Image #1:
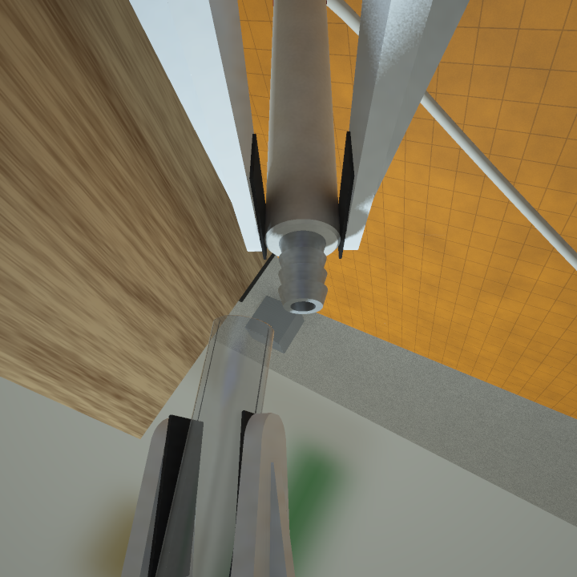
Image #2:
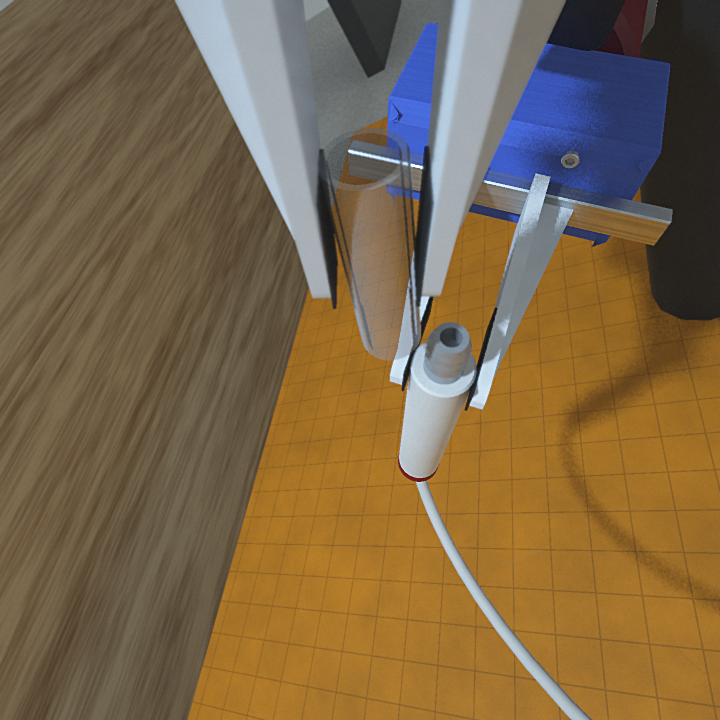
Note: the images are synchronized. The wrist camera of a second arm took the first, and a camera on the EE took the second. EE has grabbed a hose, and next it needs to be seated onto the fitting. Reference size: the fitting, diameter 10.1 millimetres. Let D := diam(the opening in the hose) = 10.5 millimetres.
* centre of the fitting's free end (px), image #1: (303, 306)
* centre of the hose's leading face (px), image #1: (244, 326)
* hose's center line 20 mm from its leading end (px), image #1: (225, 427)
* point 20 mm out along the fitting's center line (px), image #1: (304, 411)
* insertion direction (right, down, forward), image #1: [0.01, -0.90, 0.44]
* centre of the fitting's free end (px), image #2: (451, 337)
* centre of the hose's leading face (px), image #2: (391, 335)
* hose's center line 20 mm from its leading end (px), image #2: (382, 276)
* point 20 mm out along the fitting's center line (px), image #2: (465, 285)
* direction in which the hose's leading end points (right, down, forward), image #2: [0.14, 0.49, 0.86]
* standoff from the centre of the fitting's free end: 2.4 mm
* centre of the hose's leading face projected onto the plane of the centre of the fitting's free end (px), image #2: (391, 340)
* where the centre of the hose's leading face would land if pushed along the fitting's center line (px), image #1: (244, 316)
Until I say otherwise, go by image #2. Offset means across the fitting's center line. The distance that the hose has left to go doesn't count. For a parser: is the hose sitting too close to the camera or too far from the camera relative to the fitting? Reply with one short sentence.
It is too close to the camera.
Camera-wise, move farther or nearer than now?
Farther
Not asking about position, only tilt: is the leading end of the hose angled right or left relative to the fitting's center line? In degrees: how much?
6° right
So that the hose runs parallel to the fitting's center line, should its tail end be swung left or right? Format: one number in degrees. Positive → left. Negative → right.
-6
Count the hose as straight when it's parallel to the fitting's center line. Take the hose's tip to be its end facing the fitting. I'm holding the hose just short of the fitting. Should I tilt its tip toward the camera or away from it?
Away from the camera.
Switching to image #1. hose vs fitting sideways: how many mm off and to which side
11.9 mm, left
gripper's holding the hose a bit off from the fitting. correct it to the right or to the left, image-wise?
to the right
